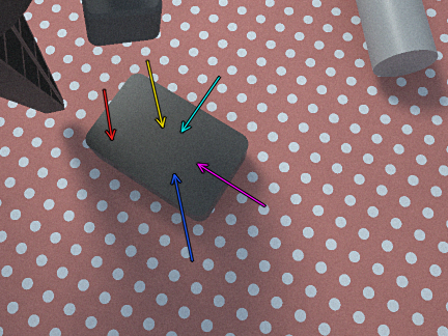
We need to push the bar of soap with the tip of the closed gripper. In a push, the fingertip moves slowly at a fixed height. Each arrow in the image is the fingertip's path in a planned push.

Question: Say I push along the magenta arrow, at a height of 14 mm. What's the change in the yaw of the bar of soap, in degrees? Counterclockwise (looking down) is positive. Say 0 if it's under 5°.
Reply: 0
